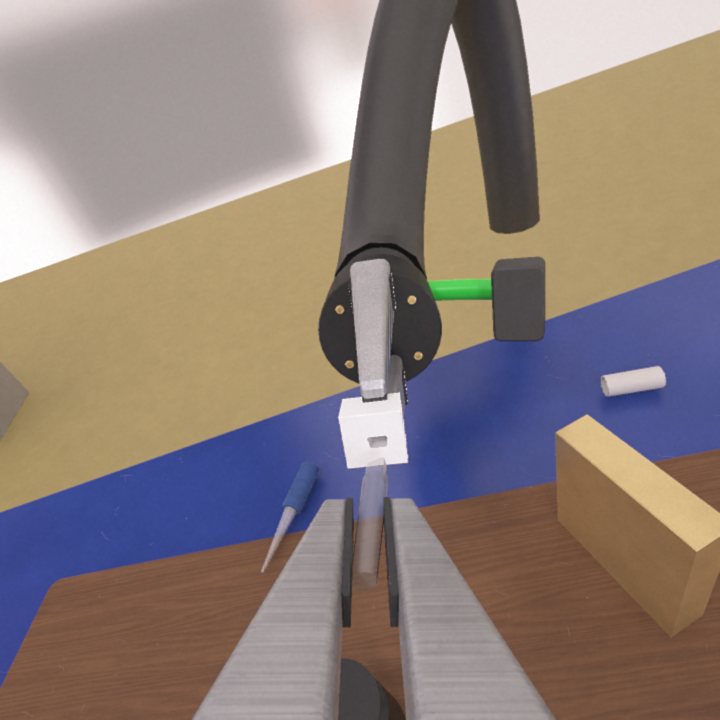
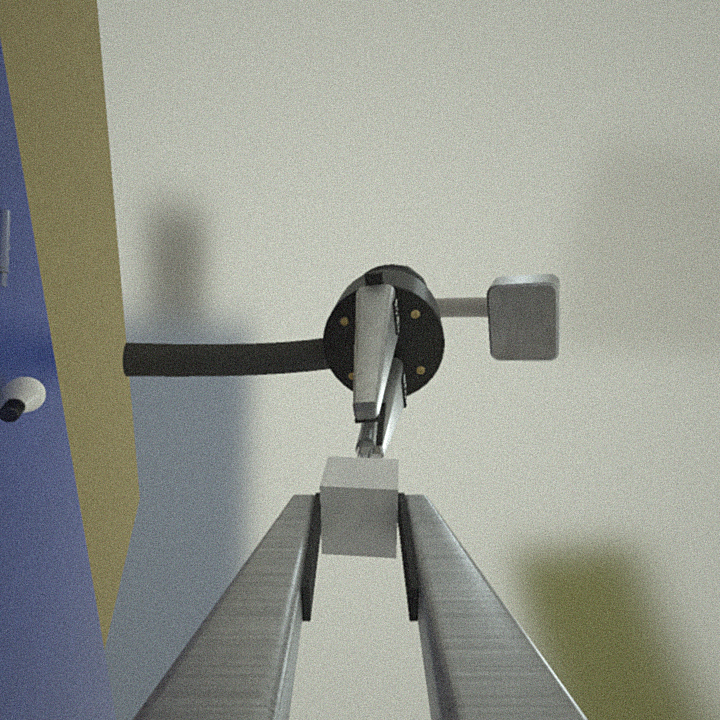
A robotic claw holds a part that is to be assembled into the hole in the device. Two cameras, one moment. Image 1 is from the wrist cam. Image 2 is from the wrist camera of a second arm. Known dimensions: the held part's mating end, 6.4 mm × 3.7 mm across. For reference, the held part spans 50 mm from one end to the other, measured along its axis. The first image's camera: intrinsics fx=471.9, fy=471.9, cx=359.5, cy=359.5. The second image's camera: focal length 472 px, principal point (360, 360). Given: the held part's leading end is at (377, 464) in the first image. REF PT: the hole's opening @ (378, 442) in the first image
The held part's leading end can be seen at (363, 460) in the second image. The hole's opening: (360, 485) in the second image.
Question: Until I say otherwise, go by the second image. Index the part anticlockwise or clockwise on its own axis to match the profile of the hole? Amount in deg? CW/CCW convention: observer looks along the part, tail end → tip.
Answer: clockwise, 18°
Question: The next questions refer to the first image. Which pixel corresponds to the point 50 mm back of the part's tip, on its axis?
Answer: (363, 581)
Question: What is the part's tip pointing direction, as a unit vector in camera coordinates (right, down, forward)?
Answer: [0.10, -0.33, 0.94]
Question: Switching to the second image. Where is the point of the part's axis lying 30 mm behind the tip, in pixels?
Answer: (369, 424)
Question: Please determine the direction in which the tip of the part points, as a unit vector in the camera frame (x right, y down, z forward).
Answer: [-0.09, 0.27, -0.96]
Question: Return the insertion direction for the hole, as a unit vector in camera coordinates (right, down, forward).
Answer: [-0.08, 0.31, -0.95]
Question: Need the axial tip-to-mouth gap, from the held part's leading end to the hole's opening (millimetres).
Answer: 14.3 mm
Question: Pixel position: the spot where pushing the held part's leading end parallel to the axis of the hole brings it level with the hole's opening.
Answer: (359, 485)
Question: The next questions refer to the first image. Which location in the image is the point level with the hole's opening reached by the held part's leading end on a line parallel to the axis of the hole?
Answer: (378, 443)
